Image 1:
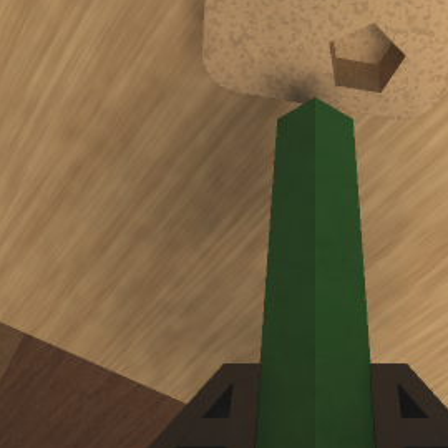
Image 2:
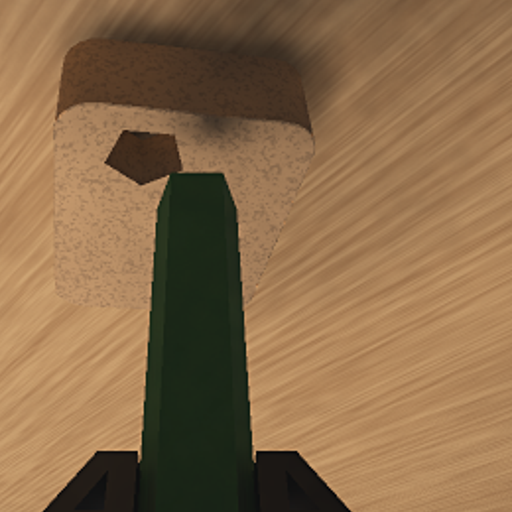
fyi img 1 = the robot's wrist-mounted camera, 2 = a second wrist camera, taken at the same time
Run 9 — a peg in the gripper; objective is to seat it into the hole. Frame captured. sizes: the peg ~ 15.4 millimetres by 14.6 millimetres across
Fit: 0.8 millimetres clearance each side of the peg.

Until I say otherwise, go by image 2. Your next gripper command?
Tilt the peg's back end 2.4° to the right and 7.9° further from the camera, pivoting on its leading end. Twist it 9.4° clockwise, as seen from its back end. Move the peg 10.2 mm to the left and 6.7 mm further from the camera. Then guide it straight in.
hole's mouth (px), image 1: (365, 60)
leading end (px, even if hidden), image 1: (315, 125)
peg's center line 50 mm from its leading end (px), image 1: (315, 348)
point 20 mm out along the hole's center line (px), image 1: (367, 106)
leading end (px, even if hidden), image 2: (196, 196)
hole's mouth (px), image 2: (145, 157)
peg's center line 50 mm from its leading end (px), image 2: (196, 437)
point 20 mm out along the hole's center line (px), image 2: (144, 230)
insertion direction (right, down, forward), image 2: [-0.04, -0.79, 0.61]
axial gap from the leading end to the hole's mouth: 17.1 mm
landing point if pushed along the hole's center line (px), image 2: (193, 133)
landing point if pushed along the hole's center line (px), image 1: (318, 85)
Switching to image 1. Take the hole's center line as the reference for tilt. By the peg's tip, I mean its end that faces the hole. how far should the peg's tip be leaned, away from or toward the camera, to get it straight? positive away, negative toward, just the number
+8.0°
